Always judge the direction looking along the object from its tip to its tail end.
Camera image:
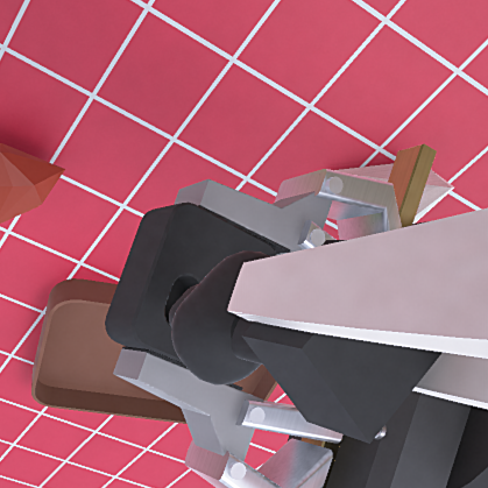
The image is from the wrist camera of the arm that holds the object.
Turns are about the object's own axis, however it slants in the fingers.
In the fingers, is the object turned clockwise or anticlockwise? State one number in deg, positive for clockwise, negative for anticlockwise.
-24.1
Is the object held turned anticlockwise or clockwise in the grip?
anticlockwise
